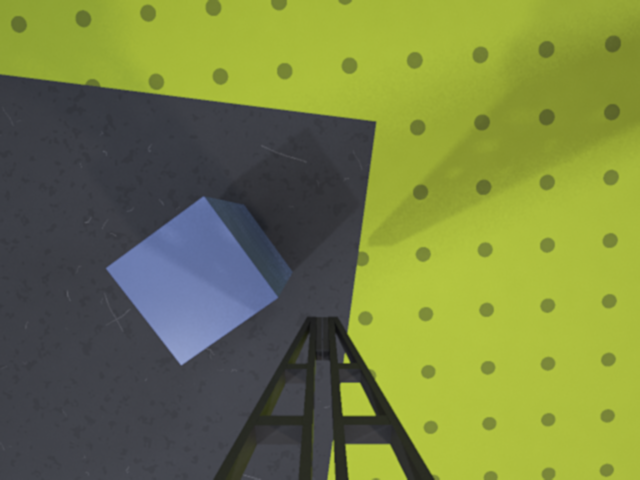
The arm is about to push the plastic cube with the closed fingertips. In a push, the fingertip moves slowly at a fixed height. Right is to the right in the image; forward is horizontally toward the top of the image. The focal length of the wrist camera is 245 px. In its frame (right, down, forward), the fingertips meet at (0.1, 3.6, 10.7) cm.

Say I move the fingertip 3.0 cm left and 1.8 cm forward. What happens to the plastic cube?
It slides, and turns counterclockwise by about 10° (seen from above).

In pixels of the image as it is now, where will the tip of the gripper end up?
(253, 281)

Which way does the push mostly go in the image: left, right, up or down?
left
